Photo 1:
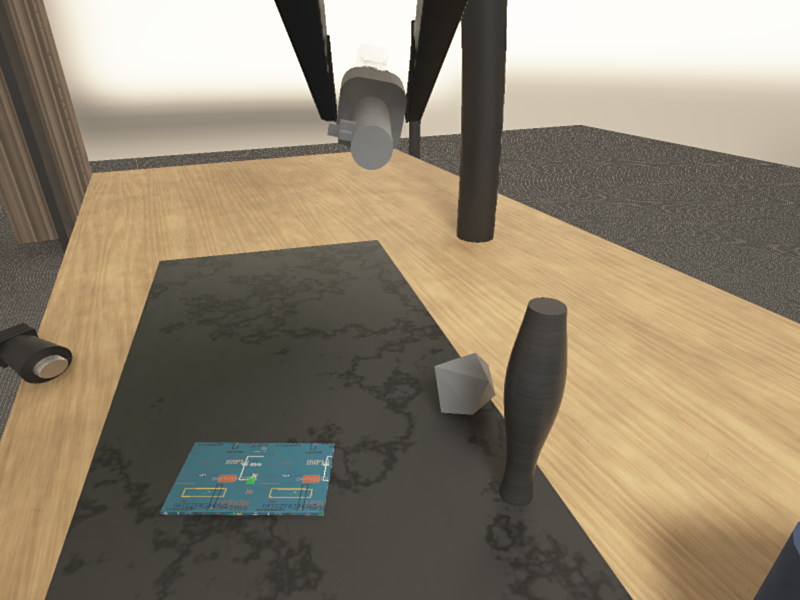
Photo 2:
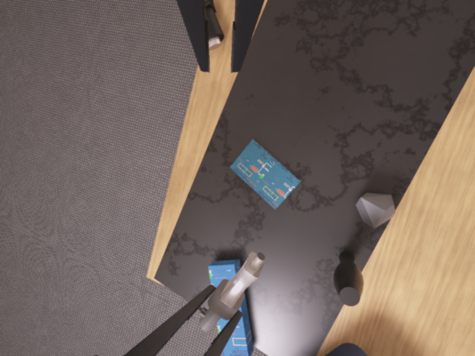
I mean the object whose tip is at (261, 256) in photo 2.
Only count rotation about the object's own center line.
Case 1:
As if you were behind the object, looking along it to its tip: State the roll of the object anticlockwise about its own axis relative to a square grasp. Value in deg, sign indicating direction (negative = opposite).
-9
